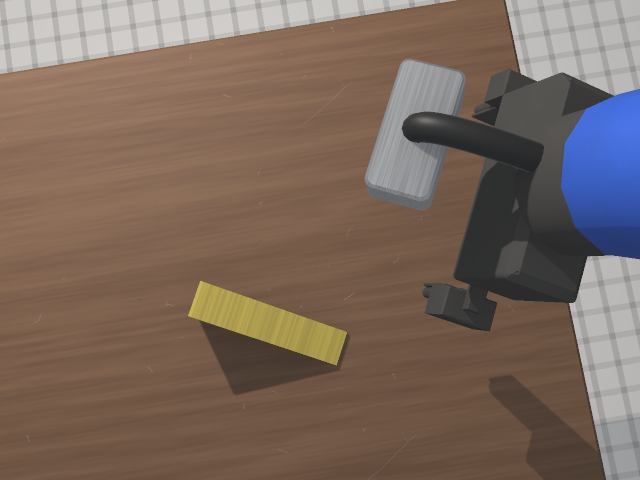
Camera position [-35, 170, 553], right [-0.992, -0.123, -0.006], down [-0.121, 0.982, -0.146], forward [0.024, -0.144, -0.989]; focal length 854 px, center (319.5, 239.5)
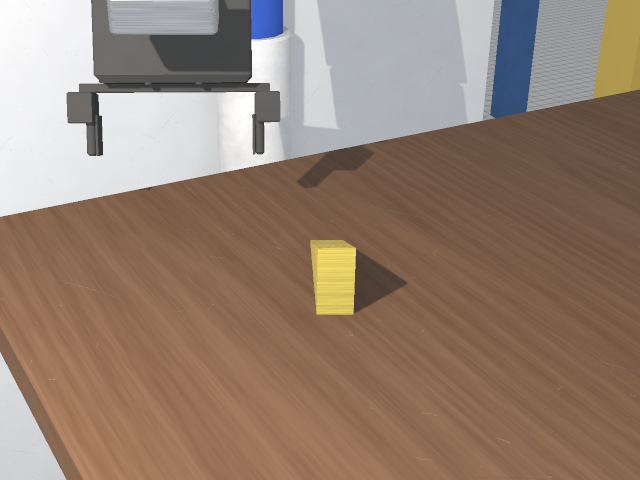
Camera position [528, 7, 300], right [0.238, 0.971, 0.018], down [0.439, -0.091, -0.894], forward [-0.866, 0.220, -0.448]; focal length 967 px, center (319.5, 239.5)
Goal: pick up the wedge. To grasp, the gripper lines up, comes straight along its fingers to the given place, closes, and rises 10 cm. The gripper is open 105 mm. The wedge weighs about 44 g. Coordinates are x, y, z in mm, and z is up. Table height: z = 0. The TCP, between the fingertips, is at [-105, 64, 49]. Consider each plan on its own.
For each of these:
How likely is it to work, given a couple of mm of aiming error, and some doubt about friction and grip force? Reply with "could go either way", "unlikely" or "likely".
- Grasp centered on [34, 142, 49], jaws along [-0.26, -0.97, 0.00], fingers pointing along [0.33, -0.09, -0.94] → unlikely
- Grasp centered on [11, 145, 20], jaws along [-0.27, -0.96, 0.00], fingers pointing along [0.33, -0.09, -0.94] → likely
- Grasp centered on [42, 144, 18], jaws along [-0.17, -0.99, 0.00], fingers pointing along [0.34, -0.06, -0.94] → likely
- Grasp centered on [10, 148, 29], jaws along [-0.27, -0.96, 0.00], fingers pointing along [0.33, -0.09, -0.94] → unlikely
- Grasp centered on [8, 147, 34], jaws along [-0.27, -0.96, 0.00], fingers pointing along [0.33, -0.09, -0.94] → unlikely
